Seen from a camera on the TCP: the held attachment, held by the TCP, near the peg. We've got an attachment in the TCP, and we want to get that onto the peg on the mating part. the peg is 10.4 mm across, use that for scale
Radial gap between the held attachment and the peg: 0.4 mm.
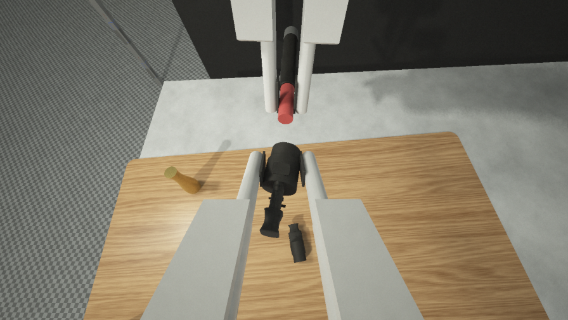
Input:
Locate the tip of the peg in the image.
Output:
(285, 119)
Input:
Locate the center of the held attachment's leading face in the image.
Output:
(286, 150)
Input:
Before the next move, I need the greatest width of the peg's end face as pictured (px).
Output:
15
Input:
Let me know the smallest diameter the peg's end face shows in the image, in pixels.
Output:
10
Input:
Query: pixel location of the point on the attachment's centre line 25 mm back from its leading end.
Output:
(279, 186)
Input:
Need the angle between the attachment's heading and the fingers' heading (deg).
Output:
31.7
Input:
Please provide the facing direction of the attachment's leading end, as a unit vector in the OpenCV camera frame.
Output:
[0.17, -0.84, 0.51]
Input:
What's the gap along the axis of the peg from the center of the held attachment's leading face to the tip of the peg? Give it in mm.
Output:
24 mm
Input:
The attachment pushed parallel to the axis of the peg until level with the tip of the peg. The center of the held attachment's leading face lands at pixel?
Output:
(288, 121)
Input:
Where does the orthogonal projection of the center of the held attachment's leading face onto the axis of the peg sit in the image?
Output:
(283, 148)
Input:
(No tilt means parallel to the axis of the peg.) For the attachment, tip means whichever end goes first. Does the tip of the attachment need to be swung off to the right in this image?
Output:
No.
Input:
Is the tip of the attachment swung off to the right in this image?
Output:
Yes.
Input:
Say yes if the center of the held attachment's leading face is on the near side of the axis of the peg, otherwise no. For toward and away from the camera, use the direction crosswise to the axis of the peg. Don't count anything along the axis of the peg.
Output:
no
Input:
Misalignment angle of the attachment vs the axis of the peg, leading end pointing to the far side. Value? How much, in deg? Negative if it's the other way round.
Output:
1.3
